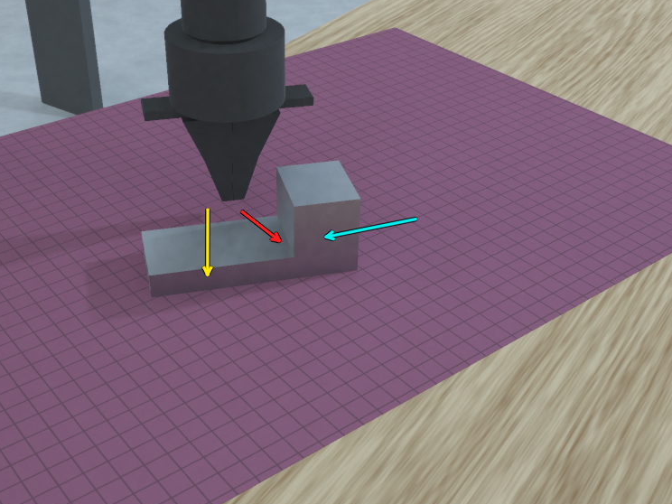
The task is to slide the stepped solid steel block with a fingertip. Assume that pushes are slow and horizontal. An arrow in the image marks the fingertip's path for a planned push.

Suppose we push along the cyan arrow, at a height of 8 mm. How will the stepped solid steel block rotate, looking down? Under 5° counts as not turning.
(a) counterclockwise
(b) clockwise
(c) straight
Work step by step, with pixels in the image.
The push goes from (415, 219) to (325, 236).
In the image, it goes mostly left.
The center of mass is at (276, 233). Projected to the push's height, it's at (277, 246).
The push's line passes through the center of mass.
Pushing left, through the center of mass, slides it with almost no turn.
Answer: c
